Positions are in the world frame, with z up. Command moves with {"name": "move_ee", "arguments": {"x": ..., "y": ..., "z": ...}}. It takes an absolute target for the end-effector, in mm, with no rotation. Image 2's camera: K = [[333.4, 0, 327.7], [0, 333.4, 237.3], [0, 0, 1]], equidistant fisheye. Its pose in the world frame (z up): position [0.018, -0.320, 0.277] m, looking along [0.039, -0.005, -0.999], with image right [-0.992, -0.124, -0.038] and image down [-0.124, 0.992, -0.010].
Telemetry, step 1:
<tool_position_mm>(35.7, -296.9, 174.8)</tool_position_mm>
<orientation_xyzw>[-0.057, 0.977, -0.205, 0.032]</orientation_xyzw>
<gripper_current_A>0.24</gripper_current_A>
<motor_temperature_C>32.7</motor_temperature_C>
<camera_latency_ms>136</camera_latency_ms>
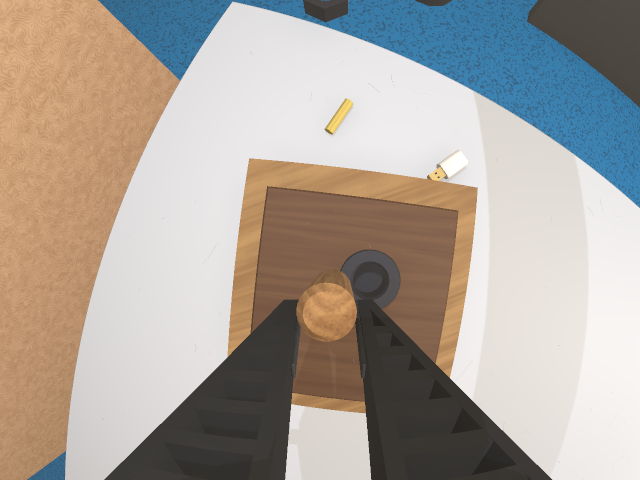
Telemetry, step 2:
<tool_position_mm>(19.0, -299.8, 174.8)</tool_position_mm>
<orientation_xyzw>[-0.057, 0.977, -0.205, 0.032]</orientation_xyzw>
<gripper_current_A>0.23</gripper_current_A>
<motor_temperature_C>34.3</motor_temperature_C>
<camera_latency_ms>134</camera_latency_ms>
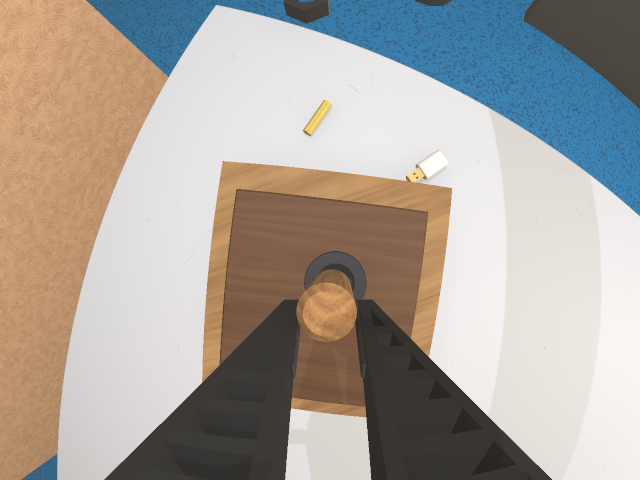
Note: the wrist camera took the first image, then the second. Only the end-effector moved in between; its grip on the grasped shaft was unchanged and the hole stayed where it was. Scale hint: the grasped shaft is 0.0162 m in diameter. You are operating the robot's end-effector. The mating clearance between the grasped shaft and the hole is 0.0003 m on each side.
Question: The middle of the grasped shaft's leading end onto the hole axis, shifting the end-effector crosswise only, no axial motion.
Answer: {"name": "move_ee", "arguments": {"x": 17.9, "y": -299.6, "z": 174.8}}
